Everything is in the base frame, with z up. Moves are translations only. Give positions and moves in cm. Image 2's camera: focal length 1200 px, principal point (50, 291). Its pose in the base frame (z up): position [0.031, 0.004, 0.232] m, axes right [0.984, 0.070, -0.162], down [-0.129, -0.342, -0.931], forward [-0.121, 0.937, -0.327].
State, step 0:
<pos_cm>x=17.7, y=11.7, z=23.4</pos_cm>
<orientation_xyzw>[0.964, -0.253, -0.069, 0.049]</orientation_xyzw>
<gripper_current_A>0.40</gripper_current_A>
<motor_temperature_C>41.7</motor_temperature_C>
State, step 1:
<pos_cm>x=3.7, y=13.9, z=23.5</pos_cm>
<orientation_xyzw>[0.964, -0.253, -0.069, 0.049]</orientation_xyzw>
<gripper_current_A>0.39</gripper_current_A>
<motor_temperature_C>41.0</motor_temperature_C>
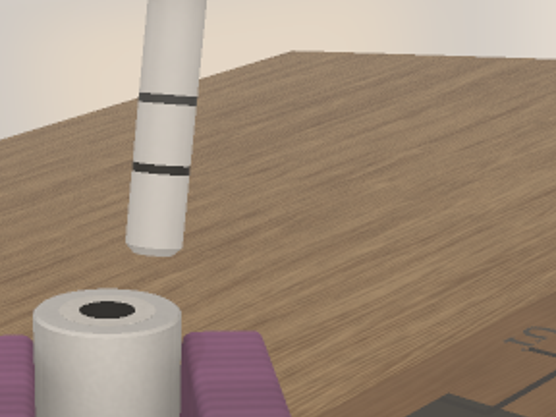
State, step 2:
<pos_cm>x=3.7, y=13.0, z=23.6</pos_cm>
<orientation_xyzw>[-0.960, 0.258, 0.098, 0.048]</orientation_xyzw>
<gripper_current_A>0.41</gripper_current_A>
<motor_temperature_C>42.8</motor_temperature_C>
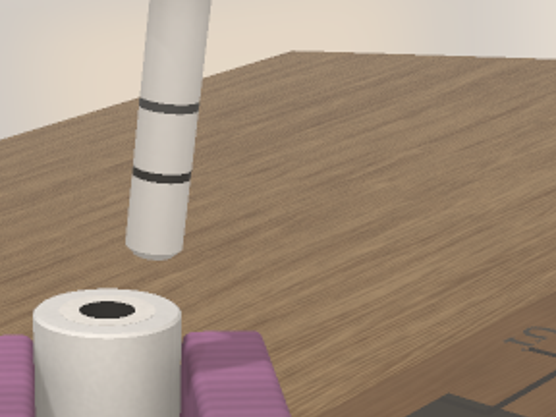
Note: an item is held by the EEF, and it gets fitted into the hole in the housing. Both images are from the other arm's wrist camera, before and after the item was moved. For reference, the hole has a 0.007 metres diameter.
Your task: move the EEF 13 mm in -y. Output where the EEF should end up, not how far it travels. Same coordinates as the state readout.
x=3.7, y=11.7, z=23.6

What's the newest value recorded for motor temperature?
42.8 C

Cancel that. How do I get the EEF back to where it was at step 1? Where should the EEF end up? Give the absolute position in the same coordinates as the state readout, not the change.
x=3.7, y=13.9, z=23.5

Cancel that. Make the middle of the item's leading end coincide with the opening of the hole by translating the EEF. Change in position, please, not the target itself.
x=-0.7, y=1.1, z=-1.0
